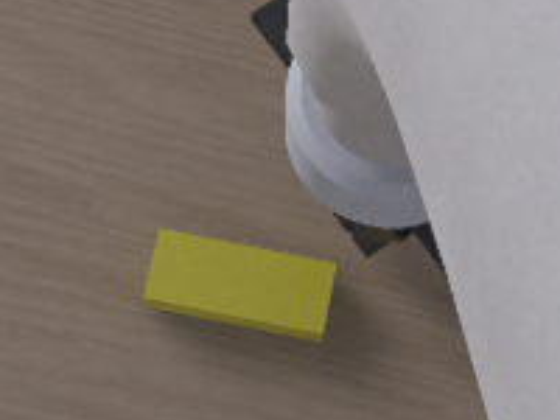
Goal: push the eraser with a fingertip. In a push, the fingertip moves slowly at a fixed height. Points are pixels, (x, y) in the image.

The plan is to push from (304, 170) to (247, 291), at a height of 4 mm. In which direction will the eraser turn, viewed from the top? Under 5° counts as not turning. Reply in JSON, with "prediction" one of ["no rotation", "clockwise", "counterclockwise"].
{"prediction": "clockwise"}
